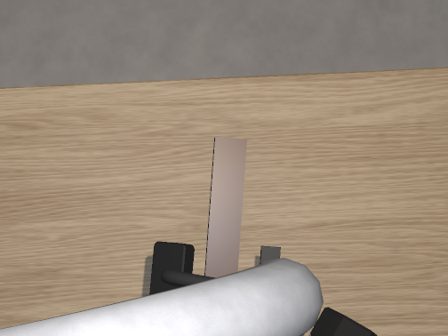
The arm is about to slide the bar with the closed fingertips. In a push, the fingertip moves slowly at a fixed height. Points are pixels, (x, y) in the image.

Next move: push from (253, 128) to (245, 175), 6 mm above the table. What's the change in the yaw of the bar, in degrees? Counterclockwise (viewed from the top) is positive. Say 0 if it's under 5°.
0
